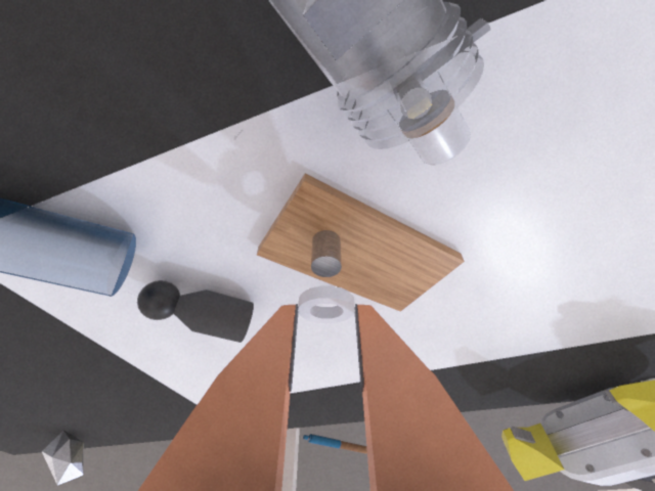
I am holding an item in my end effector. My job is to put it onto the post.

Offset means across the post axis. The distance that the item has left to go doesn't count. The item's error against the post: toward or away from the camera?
Away
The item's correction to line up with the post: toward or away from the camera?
Toward
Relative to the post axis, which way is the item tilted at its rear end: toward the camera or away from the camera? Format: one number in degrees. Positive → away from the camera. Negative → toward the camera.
9.4
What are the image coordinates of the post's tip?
(326, 267)
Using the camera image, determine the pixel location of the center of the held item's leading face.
(326, 299)
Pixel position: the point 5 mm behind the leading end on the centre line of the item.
(326, 311)
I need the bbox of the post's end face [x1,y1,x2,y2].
[311, 256, 341, 277]
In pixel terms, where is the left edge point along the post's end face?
(310, 267)
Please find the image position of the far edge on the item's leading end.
(326, 311)
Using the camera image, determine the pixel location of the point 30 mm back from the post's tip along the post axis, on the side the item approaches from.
(325, 333)
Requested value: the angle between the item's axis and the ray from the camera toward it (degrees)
61.9°
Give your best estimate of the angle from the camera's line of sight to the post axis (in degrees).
47.1°
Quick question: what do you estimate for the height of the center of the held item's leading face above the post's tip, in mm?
10.3 mm
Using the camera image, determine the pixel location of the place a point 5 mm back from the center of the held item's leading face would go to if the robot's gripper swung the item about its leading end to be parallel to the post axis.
(326, 310)
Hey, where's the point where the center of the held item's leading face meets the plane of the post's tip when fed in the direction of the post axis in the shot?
(326, 279)
